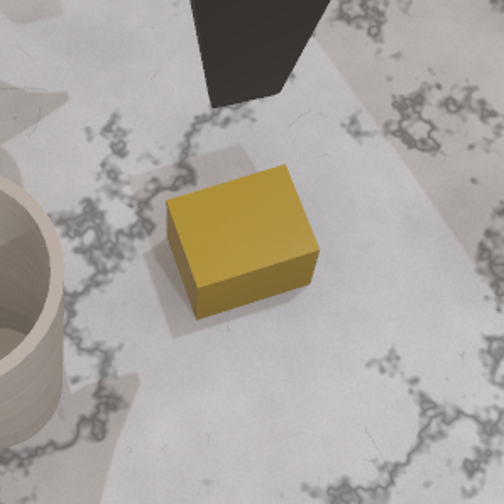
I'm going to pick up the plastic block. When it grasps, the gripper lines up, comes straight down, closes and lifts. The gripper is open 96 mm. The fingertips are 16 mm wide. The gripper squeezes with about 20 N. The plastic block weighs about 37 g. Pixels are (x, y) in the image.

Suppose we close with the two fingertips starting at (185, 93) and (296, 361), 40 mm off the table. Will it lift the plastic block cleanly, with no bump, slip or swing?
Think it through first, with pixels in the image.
Way in: clear.
Between the pads: nothing. They close 8 mm short of it.
Answer: No
